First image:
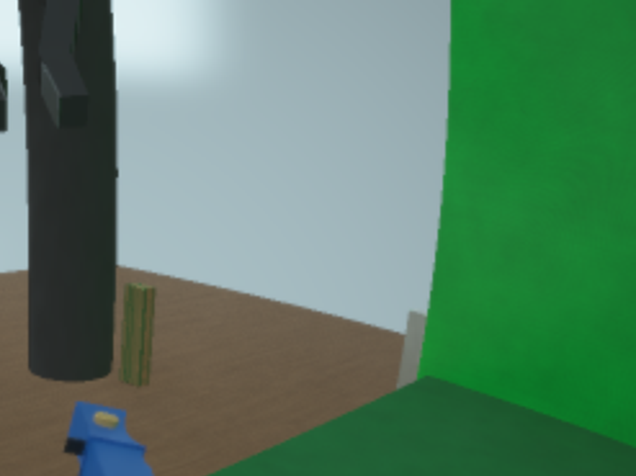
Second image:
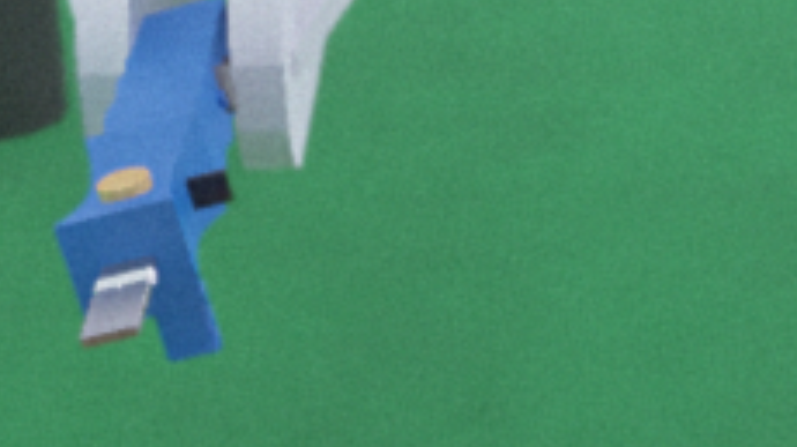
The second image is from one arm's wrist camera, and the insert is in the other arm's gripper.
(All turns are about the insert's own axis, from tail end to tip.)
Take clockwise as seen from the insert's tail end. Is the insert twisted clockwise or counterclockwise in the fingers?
Clockwise
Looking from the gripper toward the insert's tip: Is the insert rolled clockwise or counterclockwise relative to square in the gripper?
Clockwise
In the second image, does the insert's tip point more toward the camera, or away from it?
Toward
